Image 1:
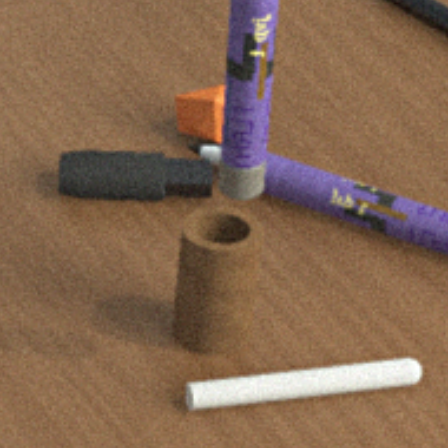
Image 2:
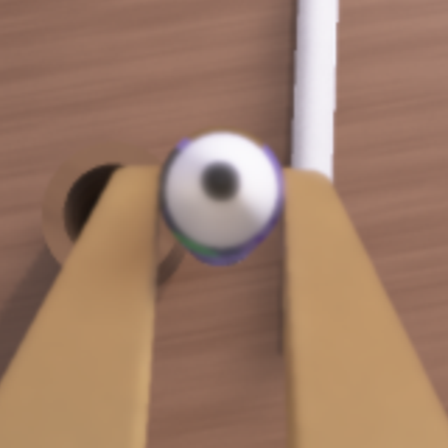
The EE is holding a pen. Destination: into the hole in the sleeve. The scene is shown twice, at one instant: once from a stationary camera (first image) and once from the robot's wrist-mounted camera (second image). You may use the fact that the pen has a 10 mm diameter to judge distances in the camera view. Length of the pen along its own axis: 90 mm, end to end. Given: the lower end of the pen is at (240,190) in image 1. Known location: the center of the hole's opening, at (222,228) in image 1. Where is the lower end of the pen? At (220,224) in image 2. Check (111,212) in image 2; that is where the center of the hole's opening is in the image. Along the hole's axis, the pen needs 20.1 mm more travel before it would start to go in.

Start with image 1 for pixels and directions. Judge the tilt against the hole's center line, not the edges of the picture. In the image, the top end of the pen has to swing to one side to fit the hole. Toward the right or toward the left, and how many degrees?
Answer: Toward the right, 2°

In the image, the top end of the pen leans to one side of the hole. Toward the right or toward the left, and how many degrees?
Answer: Toward the left, 2°

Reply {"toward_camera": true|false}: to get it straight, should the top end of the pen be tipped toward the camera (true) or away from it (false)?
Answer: {"toward_camera": false}

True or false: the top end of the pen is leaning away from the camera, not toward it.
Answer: False

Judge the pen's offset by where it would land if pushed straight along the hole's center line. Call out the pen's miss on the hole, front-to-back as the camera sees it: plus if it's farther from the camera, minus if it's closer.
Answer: -15.2 mm

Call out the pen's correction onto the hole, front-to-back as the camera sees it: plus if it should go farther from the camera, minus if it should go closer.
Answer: +15.2 mm
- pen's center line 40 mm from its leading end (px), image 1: (251,32)
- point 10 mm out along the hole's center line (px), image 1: (226,191)
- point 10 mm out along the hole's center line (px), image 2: (104,205)
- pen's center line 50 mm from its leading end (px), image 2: (220,204)
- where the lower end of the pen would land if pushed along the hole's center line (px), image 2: (223,237)
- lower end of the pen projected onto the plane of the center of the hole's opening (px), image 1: (231,265)

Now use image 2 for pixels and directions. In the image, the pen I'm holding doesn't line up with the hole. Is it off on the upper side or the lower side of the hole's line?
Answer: lower

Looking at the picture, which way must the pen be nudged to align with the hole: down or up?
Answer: Up
